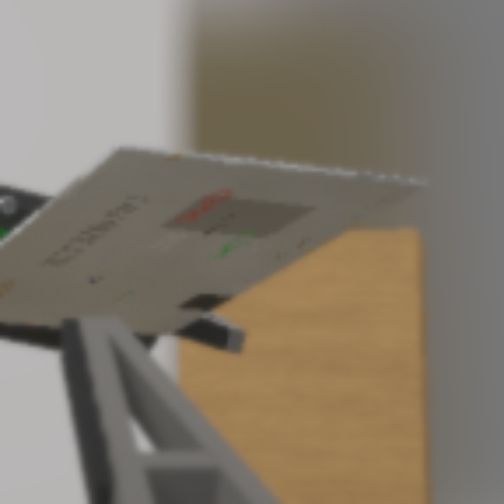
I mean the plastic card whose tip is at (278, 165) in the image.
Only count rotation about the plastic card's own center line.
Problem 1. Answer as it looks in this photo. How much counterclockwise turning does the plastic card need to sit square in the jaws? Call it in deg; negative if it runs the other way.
-7.1
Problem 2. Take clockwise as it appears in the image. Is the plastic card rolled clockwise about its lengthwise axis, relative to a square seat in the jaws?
no
